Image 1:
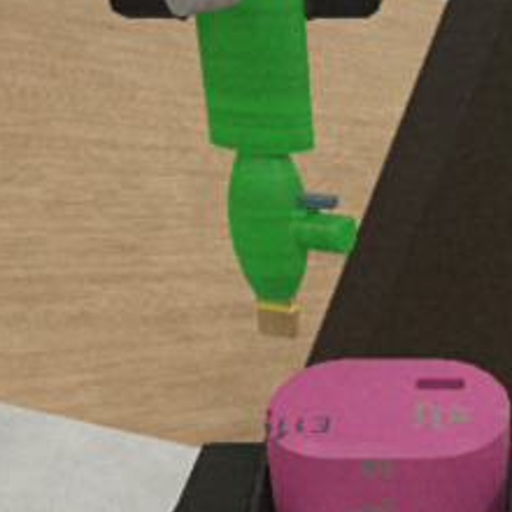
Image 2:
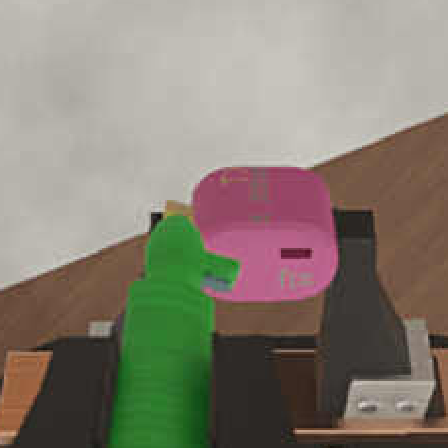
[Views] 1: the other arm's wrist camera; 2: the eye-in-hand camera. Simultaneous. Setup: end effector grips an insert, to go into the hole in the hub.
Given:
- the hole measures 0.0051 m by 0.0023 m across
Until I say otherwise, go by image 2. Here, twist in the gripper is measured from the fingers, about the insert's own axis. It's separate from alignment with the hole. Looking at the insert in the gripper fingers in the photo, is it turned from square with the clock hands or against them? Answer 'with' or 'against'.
with
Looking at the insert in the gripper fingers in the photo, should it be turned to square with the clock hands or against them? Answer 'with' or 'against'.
against
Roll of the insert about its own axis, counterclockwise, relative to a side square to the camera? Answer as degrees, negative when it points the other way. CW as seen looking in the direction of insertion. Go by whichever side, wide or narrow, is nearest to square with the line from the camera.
-13
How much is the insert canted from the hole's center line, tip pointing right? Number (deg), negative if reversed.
0
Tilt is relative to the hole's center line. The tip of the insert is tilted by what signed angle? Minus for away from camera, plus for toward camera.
-3°
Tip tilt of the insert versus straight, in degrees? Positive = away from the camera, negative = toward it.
+3°
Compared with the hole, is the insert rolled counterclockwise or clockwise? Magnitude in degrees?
19° clockwise
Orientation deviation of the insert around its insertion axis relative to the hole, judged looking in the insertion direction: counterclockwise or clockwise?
clockwise
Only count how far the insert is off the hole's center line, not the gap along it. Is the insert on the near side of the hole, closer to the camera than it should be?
Yes
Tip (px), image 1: (279, 334)
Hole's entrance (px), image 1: (440, 383)
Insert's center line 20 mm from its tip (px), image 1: (263, 158)
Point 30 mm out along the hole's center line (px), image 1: (434, 94)
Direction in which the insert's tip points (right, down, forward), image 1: [0.00, 0.90, 0.44]
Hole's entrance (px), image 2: (295, 253)
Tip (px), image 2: (179, 206)
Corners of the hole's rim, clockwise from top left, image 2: (279, 248), (311, 248), (311, 258), (279, 258)
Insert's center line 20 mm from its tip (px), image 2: (172, 290)
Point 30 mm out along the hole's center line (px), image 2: (307, 398)
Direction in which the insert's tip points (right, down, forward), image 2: [0.00, -0.62, 0.78]
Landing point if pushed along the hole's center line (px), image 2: (179, 205)
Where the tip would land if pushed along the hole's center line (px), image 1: (279, 335)
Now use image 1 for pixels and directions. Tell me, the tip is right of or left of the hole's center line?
Left
